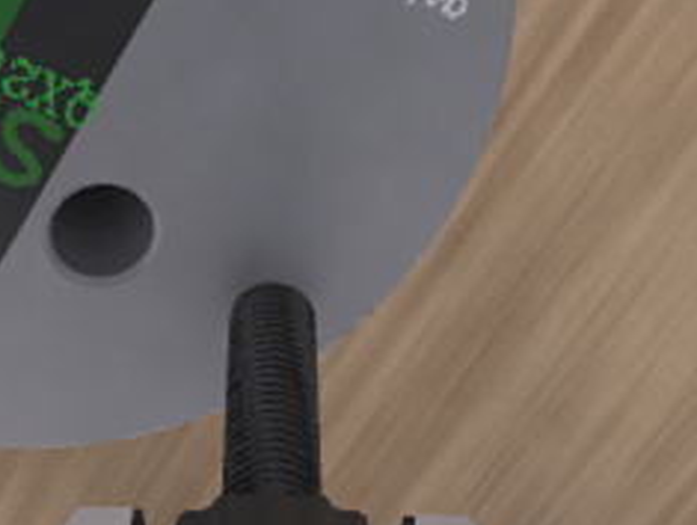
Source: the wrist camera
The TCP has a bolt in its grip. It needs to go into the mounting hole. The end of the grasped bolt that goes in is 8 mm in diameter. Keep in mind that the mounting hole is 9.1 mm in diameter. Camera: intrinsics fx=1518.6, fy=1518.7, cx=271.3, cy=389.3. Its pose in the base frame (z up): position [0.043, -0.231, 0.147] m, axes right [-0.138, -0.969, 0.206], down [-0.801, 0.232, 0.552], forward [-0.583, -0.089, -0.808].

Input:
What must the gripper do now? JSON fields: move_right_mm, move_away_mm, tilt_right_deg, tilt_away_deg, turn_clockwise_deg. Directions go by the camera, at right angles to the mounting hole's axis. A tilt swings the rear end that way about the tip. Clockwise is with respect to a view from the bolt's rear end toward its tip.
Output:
{"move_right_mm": -12.0, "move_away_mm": -13.0, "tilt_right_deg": 12, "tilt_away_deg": 3, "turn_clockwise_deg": 0}

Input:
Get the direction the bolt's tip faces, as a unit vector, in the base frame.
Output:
[-0.03, -0.21, -0.98]

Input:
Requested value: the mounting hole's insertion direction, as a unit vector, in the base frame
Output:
[0.00, 0.00, -1.00]

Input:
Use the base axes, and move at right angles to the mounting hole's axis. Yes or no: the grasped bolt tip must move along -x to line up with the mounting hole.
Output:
no

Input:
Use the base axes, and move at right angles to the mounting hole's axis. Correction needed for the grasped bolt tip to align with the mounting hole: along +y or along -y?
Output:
+y
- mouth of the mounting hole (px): [103, 234]
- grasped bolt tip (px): [272, 317]
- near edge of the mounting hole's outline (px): [86, 190]
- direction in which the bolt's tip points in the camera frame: [0.00, -0.56, 0.83]
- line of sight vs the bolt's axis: 32°

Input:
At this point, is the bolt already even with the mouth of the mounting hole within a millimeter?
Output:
yes
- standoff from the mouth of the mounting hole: 0.9 mm
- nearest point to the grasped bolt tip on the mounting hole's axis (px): [104, 239]
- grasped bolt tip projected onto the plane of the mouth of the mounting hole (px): [270, 312]
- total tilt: 12°
